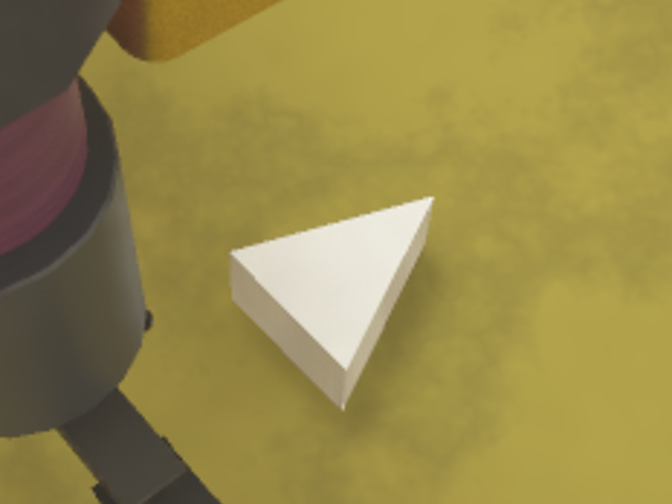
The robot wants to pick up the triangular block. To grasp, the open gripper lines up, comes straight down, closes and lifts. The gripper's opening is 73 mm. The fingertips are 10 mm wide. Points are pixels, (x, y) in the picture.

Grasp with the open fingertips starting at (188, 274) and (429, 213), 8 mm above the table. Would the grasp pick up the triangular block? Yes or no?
No
